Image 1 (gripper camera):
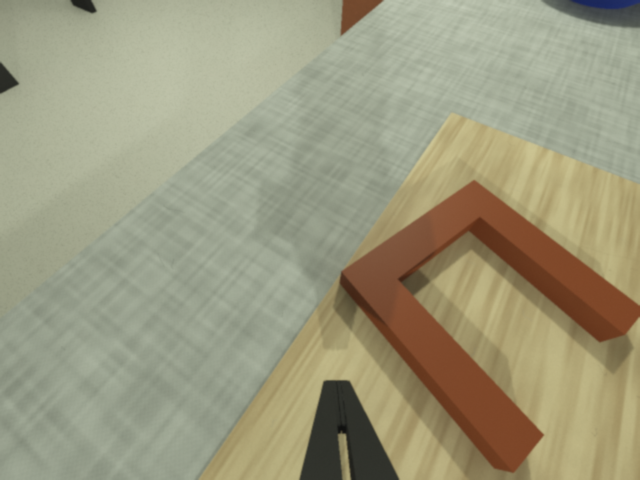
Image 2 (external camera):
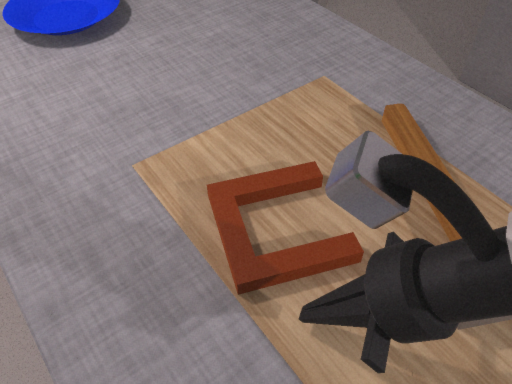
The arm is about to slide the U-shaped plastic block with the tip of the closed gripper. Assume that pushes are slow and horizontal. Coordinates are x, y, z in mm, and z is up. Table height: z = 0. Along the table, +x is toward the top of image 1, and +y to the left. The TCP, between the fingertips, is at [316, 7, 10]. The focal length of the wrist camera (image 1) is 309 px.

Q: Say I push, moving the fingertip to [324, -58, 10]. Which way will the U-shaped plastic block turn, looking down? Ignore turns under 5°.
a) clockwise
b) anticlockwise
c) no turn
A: b

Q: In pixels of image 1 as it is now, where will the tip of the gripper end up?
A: [472, 367]

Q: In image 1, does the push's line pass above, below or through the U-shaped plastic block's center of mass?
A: Below it

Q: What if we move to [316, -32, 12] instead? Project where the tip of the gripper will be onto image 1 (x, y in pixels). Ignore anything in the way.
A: [421, 383]

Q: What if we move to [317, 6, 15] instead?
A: [338, 380]

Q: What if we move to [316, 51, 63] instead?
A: [207, 362]
